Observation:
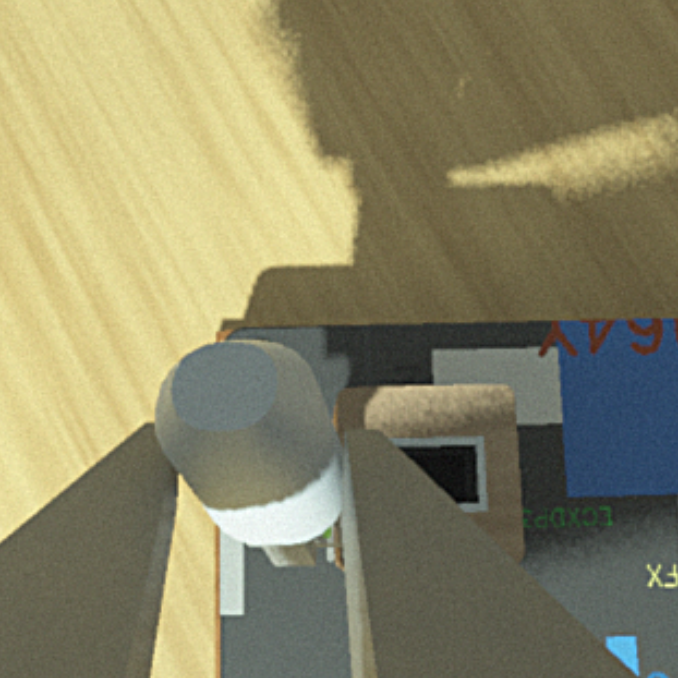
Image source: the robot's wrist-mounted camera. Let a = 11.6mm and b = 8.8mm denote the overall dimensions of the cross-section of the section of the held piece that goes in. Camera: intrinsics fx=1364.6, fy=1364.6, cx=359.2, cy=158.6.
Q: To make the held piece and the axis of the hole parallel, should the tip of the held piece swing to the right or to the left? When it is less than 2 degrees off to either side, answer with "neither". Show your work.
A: Tip at (298, 519)
30 mm back along its center line: (253, 438)
If it were straight, that would be at (296, 508)
The difference has a component of 44.4 px to the left
At about 9.89 px/mm, that's 44.4 / 9.89 = 4.5 mm
Its back end leans asin(4.5 / 30) = 9° that way, so its tip points to the right
=> left
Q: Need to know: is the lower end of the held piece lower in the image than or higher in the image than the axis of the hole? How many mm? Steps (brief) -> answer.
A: Tip at (298, 519), hole at (429, 475)
Gap along the axis ≈ 1.7 mm
Pushed straight in, it lands at (298, 520)
Its miss has a component of 45.6 px toward the bottom of the picture
Scale that way ≈ 8.36 px/mm
Offset = 45.6 / 8.36 = 5.5 mm
=> 5.5 mm lower
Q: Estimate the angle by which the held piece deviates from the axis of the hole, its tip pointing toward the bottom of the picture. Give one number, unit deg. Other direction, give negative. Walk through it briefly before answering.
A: Tip at (298, 519)
30 mm back along its center line: (253, 438)
If it were straight, that would be at (296, 508)
The difference has a component of 70.9 px toward the top of the picture
At about 10.12 px/mm, that's 70.9 / 10.12 = 7.0 mm
Its back end leans asin(7.0 / 30) = 13° that way, so its tip points toward the bottom of the picture
=> 13
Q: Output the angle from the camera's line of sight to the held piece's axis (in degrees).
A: 18
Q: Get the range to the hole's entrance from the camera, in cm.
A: 17.4 cm
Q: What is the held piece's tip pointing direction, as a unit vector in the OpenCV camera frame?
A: [0.11, 0.50, 0.86]
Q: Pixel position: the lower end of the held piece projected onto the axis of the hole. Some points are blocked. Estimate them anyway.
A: (430, 474)
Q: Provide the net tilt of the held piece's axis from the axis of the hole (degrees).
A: 16
